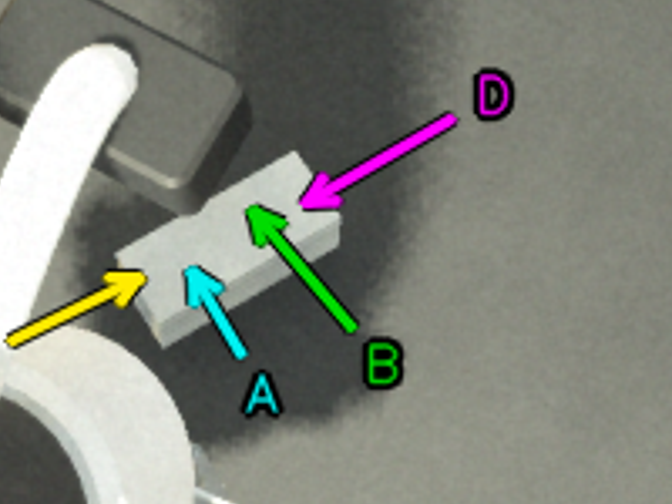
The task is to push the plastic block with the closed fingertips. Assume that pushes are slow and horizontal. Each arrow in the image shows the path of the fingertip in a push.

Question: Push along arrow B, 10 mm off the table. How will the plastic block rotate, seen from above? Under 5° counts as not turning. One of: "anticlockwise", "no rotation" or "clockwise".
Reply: anticlockwise
